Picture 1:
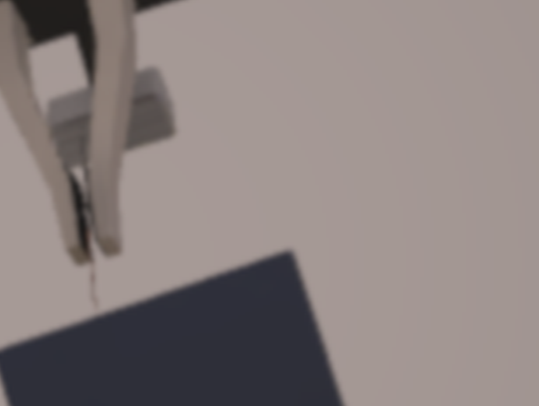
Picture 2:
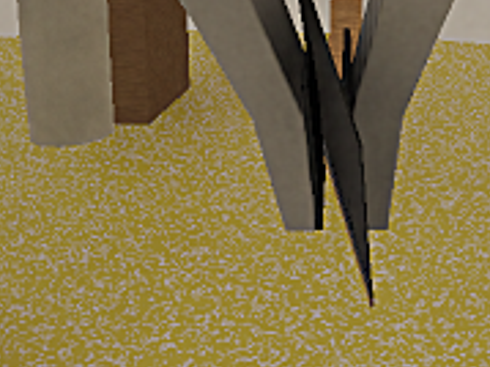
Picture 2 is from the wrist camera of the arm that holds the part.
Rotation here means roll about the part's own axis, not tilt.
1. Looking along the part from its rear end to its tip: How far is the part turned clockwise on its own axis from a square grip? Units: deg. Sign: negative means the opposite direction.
-16
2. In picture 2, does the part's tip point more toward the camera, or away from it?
away
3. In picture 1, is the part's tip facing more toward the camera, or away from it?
toward
